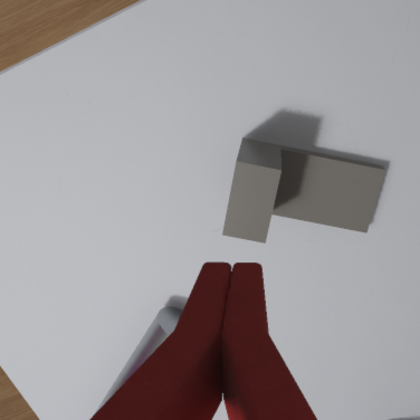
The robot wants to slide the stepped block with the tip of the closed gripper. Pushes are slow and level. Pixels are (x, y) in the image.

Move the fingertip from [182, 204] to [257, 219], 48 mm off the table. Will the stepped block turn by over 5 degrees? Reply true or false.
true
